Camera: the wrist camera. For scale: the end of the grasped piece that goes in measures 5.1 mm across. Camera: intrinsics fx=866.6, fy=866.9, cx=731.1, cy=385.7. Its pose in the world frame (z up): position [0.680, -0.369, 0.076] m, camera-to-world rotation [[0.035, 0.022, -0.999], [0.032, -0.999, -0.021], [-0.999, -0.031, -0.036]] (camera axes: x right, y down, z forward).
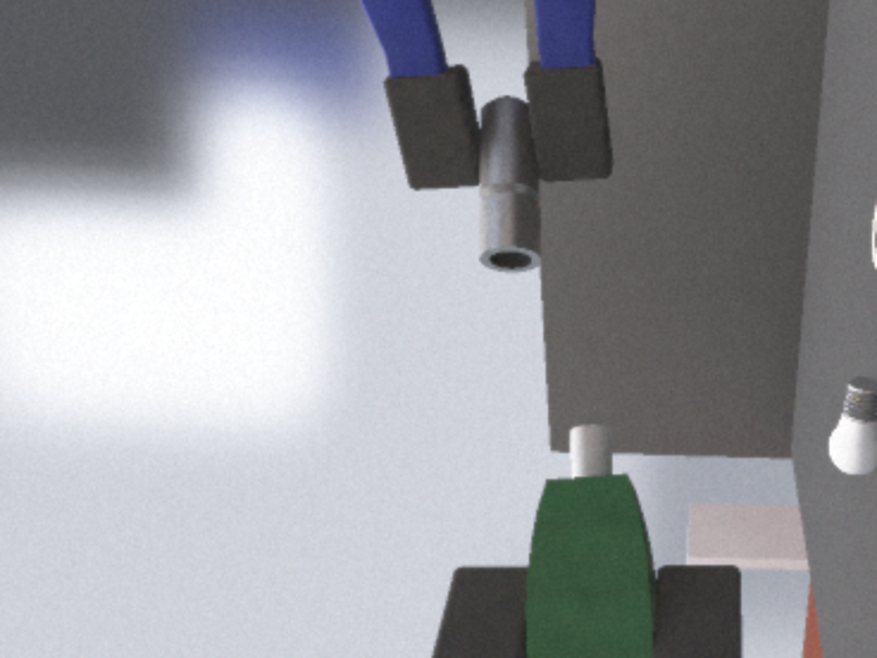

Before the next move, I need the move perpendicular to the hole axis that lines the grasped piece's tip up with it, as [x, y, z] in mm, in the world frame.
[-0.3, -1.1, 10.0]

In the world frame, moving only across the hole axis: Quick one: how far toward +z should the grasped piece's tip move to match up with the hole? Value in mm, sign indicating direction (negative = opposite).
10.0

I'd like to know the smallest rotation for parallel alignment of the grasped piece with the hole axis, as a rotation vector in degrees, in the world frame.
[0, 0, 0]

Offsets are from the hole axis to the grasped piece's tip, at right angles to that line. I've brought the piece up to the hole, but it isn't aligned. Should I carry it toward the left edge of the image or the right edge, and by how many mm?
The left edge, 9.8 mm

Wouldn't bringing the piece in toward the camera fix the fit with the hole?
No

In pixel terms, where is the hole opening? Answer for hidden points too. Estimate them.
(510, 260)

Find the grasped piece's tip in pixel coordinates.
(590, 429)

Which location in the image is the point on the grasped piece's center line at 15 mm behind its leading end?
(594, 548)

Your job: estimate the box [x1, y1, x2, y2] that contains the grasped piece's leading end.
[570, 424, 610, 434]

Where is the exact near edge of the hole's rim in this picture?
(509, 251)

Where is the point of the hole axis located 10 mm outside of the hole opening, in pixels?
(511, 329)

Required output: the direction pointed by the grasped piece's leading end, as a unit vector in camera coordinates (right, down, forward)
[-0.08, -0.96, 0.28]

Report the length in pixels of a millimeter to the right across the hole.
7.6

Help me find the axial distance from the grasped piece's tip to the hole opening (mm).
24.5

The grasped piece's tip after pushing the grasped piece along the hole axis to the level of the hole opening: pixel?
(584, 254)

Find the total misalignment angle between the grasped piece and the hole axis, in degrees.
0.0
